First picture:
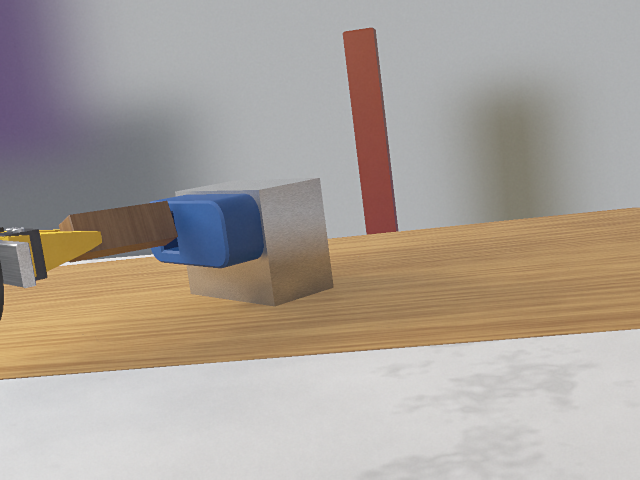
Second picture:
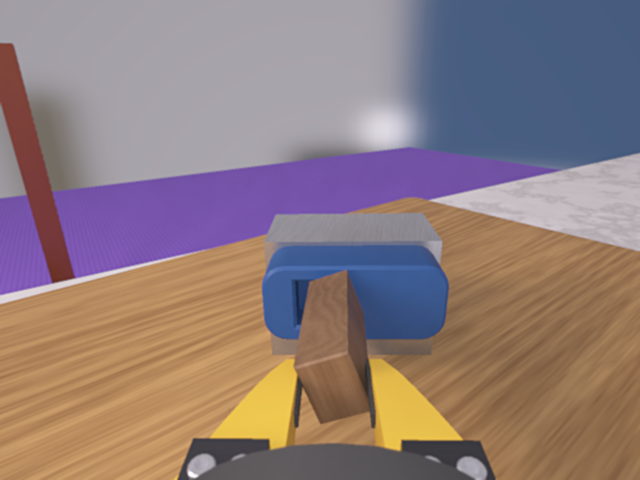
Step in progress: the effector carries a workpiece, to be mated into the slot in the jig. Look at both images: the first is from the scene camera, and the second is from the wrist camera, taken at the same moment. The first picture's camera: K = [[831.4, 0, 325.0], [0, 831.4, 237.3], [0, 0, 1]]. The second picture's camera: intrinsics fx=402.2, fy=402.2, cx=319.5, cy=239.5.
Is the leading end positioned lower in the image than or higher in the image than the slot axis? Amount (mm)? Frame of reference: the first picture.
higher, 5.4 mm
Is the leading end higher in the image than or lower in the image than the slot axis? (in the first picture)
higher
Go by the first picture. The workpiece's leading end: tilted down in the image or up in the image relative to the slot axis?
down
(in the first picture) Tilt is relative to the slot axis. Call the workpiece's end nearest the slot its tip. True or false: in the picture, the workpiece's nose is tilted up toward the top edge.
False
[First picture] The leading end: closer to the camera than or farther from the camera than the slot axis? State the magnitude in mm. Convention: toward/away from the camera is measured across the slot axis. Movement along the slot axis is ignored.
closer, 10.6 mm
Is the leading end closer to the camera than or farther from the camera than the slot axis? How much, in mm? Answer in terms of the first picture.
closer, 10.6 mm
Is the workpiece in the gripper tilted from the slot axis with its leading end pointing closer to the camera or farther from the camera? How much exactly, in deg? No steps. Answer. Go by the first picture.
closer, 1°
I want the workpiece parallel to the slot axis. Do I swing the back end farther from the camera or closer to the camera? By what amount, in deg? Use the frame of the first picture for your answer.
closer, 1°
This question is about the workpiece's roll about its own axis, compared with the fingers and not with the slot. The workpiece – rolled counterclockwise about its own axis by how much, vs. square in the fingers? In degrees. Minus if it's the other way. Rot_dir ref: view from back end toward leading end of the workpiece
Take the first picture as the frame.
20
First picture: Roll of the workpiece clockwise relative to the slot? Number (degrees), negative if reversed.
-20
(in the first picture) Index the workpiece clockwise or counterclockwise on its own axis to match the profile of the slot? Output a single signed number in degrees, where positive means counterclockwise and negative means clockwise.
-20
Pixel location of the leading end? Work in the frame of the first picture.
[167, 223]
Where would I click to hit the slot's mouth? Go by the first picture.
[167, 232]
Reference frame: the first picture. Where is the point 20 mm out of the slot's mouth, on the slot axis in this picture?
[137, 238]
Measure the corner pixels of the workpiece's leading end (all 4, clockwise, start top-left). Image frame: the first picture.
[156, 210], [167, 201], [178, 235], [166, 243]
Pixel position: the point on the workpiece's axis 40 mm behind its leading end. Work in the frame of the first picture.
[104, 233]
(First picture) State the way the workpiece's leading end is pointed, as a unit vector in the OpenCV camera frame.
[0.76, -0.16, 0.63]
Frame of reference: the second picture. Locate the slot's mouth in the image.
[315, 305]
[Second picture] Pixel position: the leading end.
[337, 296]
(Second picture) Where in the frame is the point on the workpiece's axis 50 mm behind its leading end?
[334, 368]
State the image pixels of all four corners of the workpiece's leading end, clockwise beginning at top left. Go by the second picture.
[311, 281], [345, 270], [361, 311], [328, 322]
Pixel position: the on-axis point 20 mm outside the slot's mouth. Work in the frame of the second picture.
[313, 329]
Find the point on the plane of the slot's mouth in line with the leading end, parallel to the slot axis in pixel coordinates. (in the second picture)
[336, 291]
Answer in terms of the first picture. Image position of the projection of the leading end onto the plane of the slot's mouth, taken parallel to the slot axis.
[174, 221]
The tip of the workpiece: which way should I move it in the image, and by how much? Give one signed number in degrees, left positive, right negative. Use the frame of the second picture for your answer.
2°
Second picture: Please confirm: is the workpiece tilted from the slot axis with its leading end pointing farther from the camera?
yes
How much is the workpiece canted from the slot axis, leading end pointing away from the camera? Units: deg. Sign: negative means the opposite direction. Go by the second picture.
2
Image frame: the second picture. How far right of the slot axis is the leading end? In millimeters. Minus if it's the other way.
9.6
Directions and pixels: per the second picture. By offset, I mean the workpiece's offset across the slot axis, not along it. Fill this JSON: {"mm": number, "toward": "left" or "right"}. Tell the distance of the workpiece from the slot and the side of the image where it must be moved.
{"mm": 9.6, "toward": "left"}
